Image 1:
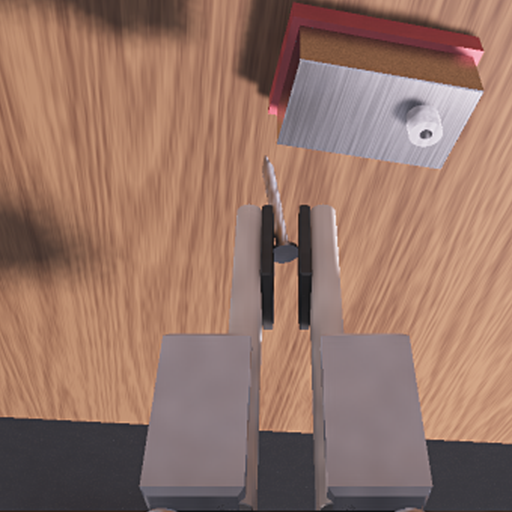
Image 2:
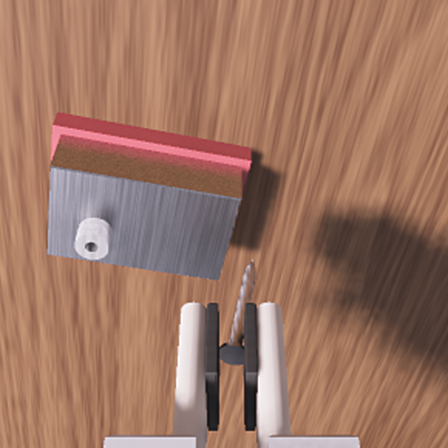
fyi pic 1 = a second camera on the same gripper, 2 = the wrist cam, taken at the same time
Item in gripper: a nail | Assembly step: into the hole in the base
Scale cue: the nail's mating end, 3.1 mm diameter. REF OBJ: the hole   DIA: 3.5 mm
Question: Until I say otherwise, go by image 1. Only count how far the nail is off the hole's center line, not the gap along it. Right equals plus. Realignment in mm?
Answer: 42.2 mm
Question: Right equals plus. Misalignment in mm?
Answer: -42.2 mm
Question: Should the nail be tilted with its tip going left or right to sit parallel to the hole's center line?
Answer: right
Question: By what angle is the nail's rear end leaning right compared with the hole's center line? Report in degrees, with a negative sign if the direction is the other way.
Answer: 9.1
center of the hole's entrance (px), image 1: (425, 134)
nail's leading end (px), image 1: (265, 156)
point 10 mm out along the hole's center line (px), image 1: (431, 161)
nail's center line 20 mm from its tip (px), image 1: (276, 214)
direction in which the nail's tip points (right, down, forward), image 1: [-0.16, -0.71, 0.69]
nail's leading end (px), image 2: (252, 260)
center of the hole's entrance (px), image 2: (91, 247)
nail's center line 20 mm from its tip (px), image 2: (241, 317)
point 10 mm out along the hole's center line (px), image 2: (85, 272)
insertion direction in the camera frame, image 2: [0.00, -0.67, 0.74]
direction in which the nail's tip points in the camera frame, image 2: [0.16, -0.66, 0.73]
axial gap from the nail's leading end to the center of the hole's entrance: 6.7 mm
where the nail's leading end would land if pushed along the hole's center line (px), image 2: (252, 243)
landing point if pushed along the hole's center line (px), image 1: (265, 138)
